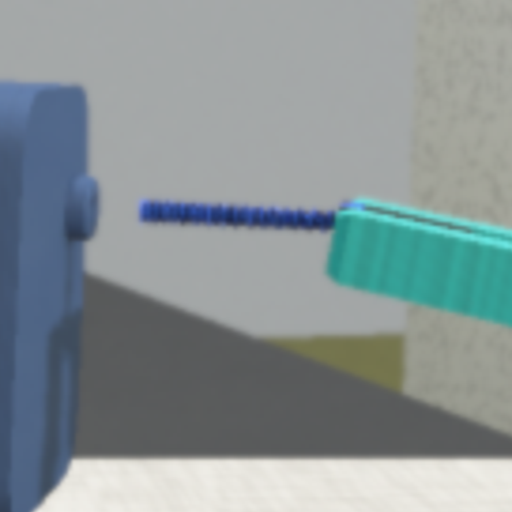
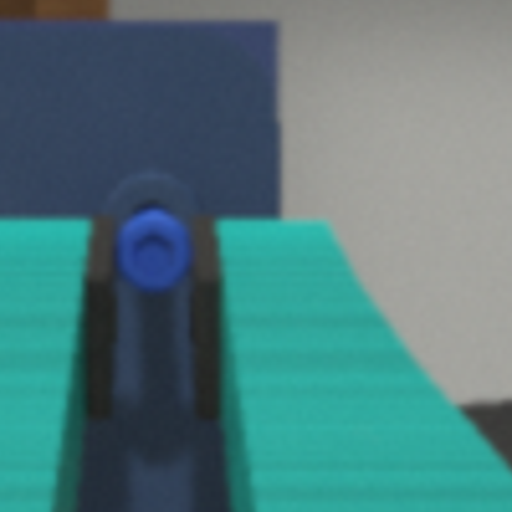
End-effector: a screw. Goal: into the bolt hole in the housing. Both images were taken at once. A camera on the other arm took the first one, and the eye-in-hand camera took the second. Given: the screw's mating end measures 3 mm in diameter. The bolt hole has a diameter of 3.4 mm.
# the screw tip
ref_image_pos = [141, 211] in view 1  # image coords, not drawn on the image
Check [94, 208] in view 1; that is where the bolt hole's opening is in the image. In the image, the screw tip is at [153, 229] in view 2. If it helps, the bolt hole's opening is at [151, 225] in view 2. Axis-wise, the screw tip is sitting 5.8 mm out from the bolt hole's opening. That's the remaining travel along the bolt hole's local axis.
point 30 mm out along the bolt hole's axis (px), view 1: [341, 221]
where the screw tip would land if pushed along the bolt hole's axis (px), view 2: [153, 225]
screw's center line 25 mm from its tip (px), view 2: [153, 251]
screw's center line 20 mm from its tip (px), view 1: [305, 220]
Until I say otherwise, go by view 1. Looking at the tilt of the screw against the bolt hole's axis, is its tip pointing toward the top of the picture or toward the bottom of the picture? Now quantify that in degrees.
0°
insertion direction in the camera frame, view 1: [-0.99, -0.03, 0.15]
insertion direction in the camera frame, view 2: [0.00, 0.07, 1.00]
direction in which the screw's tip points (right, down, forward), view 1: [-0.99, -0.03, 0.15]
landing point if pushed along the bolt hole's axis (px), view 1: [94, 208]
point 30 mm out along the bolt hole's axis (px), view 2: [151, 250]
